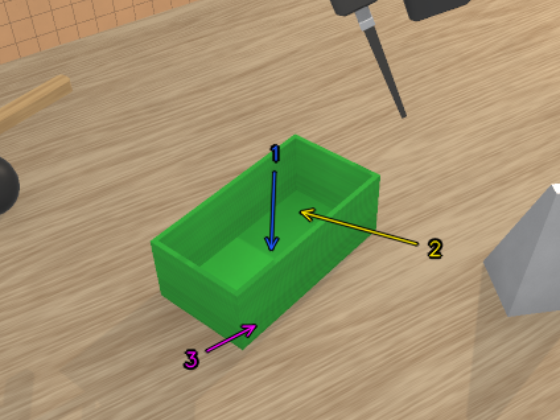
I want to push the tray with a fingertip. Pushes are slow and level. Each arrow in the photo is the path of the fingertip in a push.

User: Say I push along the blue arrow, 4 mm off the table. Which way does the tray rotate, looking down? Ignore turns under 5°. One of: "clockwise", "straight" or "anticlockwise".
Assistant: clockwise
